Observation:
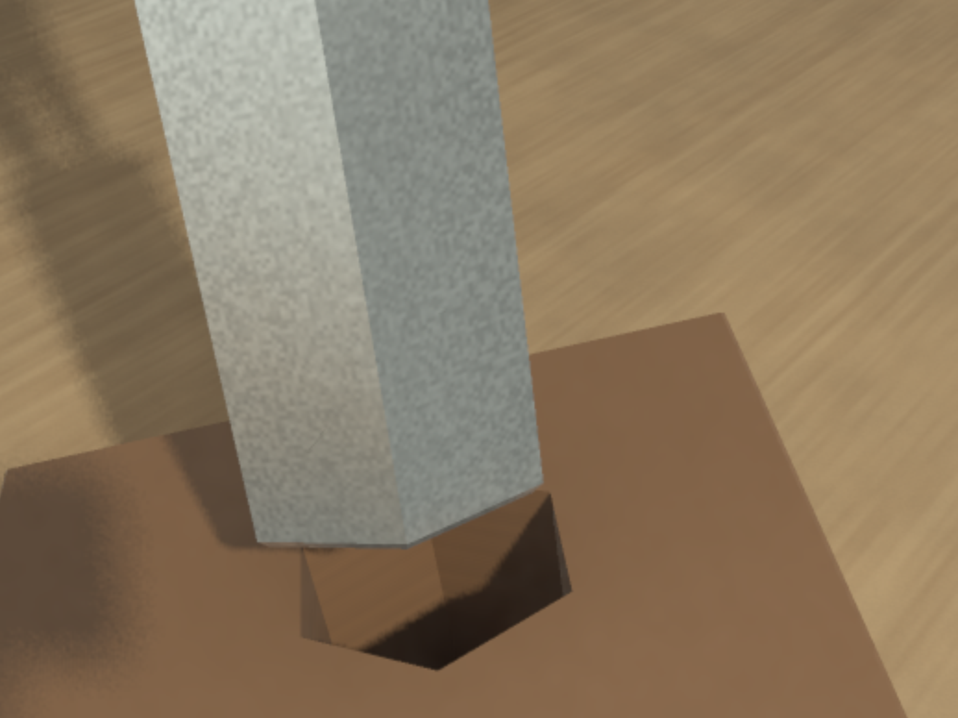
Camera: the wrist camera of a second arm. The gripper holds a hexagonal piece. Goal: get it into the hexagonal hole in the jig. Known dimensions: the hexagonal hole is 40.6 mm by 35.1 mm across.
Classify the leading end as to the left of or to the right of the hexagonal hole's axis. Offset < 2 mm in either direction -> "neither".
Left
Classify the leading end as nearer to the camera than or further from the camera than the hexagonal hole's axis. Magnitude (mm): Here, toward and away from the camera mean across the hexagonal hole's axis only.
Further, 0.2 mm
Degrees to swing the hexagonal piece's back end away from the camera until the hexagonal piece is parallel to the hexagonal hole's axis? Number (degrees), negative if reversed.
-17
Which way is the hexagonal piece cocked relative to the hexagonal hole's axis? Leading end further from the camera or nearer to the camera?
Nearer
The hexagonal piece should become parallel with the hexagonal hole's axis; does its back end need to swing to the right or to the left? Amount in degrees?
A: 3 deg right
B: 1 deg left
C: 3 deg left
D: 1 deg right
C
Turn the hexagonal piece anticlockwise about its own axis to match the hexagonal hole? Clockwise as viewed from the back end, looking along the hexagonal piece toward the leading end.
No
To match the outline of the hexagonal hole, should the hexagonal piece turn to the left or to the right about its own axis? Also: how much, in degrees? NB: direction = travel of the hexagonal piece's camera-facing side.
Left, 6 deg
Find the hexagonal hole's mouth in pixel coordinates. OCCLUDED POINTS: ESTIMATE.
x=426, y=563
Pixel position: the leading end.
x=390, y=493
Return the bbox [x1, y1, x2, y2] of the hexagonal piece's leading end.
[266, 444, 529, 548]
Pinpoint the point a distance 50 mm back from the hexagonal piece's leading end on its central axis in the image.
x=319, y=81
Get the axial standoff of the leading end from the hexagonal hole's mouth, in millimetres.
13.0 mm
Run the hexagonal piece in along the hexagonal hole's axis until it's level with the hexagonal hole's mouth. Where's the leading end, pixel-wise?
x=407, y=566
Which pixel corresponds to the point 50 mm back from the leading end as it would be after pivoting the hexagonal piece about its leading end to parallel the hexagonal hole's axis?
x=303, y=120
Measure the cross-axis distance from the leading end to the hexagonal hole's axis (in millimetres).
2.6 mm
